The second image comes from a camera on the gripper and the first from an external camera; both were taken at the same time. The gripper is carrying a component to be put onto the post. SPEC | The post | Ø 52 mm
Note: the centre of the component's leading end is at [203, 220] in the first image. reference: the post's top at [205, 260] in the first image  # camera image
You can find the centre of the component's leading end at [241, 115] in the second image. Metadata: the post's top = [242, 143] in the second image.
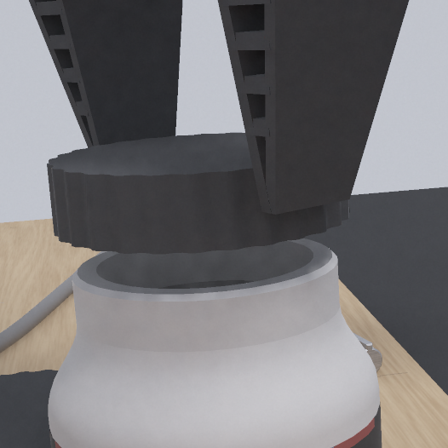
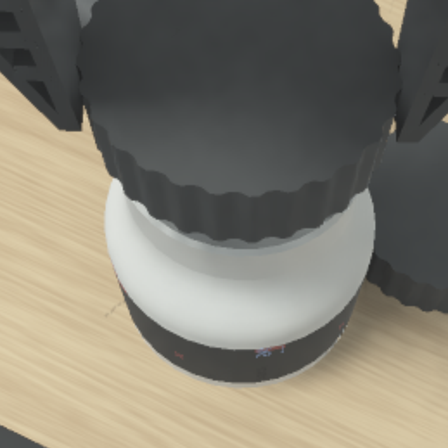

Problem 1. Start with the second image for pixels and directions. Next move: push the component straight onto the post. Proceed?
Yes. It's lined up and straight, so push it straight on.
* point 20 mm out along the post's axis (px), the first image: [198, 159]
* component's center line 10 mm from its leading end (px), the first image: [199, 169]
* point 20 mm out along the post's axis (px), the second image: [242, 65]
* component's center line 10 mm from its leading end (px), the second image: [242, 74]
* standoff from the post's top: 8 mm
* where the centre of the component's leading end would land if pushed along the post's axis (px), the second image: [241, 144]
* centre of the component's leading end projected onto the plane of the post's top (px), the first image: [206, 260]
